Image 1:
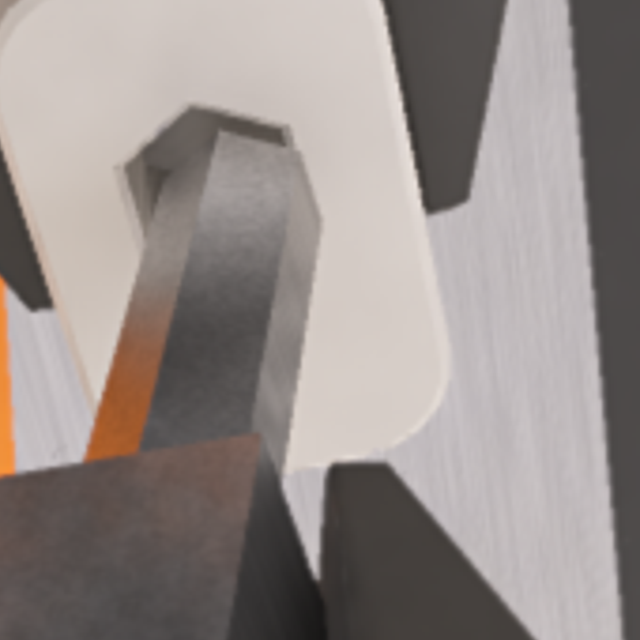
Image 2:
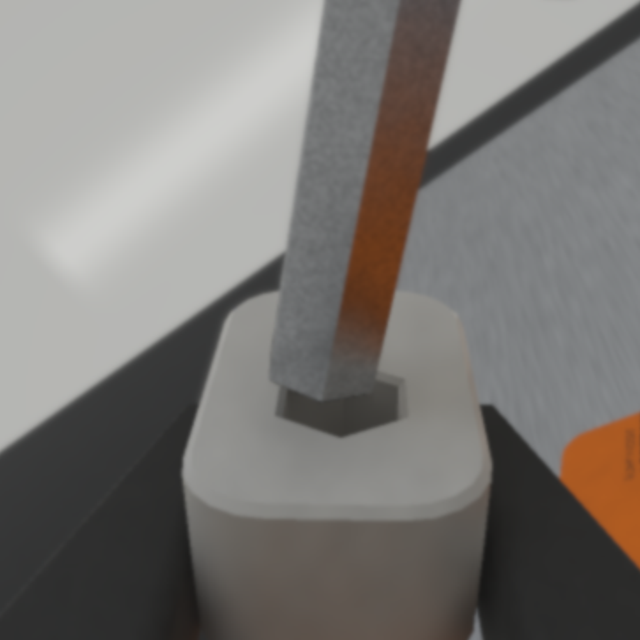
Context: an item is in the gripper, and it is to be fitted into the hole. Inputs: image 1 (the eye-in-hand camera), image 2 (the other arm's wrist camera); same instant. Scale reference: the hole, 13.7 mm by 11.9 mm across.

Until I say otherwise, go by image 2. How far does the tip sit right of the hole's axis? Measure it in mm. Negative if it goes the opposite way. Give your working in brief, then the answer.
Tip at (319,375), hole at (342,396)
Gap along the axis ≈ 2.7 mm
Pushed straight in, it lands at (319,398)
Its miss has a component of 22.8 px left
Scale that way ≈ 9.75 px/mm
Offset = 22.8 / 9.75 = 2.3 mm
=> -2.3

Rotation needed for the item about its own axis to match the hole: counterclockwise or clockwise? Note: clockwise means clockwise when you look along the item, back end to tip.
clockwise

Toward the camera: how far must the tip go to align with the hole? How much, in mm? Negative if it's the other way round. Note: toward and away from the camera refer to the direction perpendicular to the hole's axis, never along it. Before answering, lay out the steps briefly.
Image 2: tip at (319,375), hole at (342,396)
Image 1: tip at (244,196), hole at (212,192)
Let g be the gap along the axis, d the offset away from image 2's camera, and s the offset to the right in image 2
s ≈ -2.3 mm
In image 2 it looks 2.1 mm out along the axis: 0.85 g + 0.52 d + 0.01 s = 2.1
In image 1 it looks 0.6 mm out along the axis: 0.47 g + 0.86 d + 0.17 s = 0.6
Solving: g = 2.7 mm, d = -0.3 mm
=> -0.3

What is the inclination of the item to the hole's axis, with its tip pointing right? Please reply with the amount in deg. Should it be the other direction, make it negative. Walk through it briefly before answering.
Tip at (319,375)
30 mm back along its center line: (377,68)
If it were straight, that would be at (315,62)
The difference has a component of 62.2 px right
At about 12.04 px/mm, that's 62.2 / 12.04 = 5.2 mm
Its back end leans asin(5.2 / 30) = 10° that way, so its tip points left
=> -10
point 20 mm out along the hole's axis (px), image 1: (225,338)
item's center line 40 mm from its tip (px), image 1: (162,568)
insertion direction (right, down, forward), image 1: [0.01, -0.57, 0.82]
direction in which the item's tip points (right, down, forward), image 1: [0.17, -0.61, 0.77]
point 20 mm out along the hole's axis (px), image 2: (342,209)
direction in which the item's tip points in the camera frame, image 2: [-0.17, 0.84, 0.51]
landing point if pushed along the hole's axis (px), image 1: (242,179)

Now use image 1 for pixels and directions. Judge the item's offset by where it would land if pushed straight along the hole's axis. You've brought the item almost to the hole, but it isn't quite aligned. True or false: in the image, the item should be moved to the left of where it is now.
True
